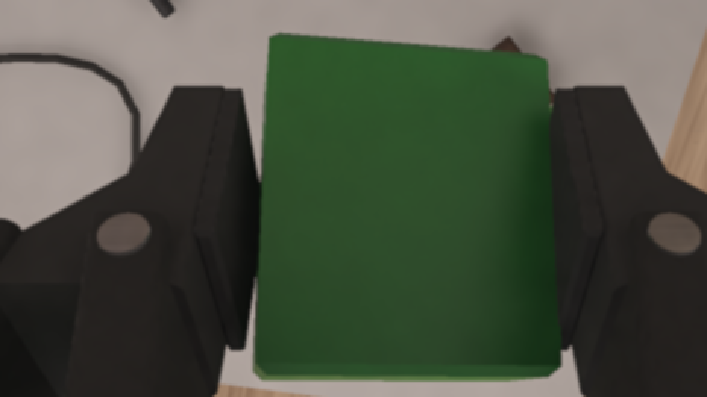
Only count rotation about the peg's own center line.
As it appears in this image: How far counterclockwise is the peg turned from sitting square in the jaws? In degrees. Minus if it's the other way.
-11
